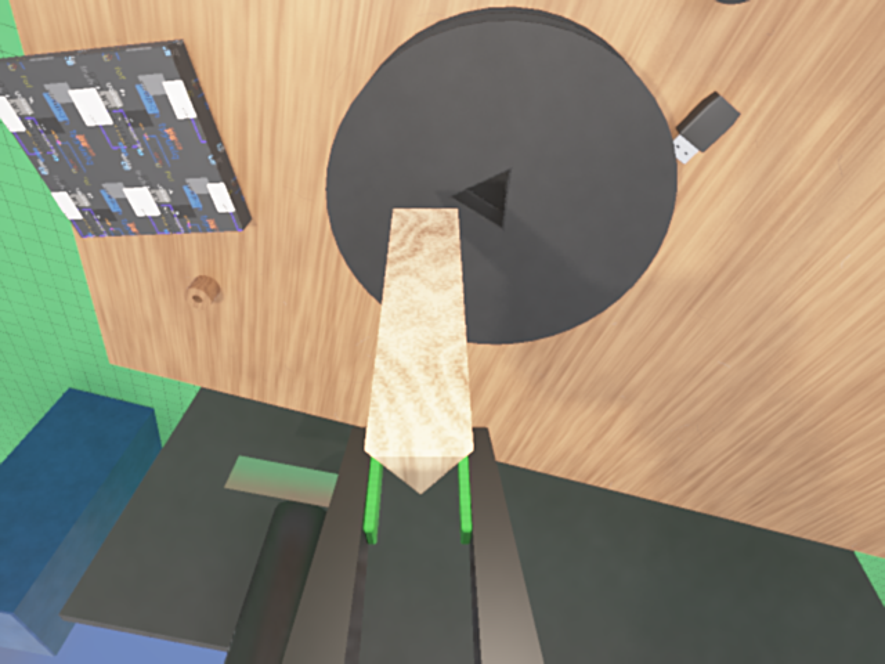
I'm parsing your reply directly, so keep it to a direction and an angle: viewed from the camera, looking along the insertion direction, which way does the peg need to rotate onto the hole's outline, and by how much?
counterclockwise 29°

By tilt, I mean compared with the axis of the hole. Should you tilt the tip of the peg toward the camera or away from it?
away

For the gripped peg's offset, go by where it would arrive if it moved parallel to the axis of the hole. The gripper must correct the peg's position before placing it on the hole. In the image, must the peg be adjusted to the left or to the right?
To the right

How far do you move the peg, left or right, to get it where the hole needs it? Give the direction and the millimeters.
27 mm right

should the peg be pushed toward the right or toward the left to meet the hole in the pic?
toward the right

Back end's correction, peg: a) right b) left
b

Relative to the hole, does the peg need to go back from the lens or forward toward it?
Back from the lens, 7 mm.
